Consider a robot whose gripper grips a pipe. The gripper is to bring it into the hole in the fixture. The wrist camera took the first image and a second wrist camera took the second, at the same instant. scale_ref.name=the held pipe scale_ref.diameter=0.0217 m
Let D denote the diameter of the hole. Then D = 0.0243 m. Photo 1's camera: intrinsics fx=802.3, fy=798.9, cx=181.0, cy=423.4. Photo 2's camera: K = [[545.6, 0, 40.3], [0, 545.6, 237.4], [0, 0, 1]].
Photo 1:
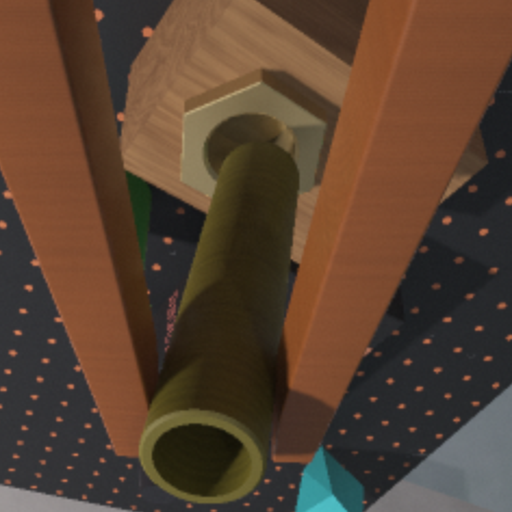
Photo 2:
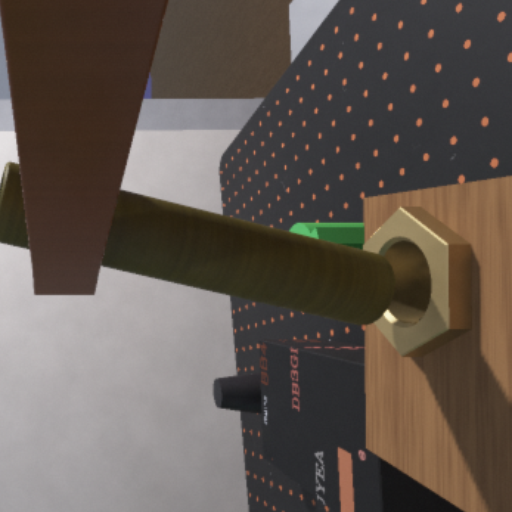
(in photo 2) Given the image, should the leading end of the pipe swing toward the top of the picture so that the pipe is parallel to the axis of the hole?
Yes

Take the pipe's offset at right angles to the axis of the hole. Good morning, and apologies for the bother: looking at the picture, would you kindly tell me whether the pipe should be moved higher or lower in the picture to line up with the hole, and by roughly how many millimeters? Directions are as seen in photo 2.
Higher, by 2.1 mm

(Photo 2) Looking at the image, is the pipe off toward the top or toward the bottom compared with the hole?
It's off toward the bottom of the image.

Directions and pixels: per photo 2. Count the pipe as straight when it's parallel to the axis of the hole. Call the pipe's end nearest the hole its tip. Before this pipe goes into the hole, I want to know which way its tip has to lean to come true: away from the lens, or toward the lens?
Toward the lens

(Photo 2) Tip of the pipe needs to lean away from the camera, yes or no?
No

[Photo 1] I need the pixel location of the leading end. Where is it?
[259, 180]

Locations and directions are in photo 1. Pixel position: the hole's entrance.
[250, 154]

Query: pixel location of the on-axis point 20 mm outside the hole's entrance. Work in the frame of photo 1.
[250, 202]

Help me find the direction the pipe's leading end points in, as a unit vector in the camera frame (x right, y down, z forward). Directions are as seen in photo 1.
[0.16, -0.65, 0.74]

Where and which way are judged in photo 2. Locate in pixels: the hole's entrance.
[399, 281]

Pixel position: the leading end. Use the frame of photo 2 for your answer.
[365, 288]

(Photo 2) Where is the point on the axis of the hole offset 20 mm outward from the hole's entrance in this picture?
[331, 281]

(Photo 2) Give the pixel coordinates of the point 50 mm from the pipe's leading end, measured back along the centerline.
[207, 251]

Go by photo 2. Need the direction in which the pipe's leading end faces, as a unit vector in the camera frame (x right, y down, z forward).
[0.97, 0.23, 0.13]

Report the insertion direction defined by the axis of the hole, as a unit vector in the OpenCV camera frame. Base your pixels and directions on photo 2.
[1.00, 0.00, -0.02]

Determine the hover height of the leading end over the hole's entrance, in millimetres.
10.7 mm

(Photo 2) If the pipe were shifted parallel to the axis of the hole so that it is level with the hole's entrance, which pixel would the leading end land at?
[402, 288]

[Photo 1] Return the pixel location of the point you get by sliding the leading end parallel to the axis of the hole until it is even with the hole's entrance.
[259, 155]
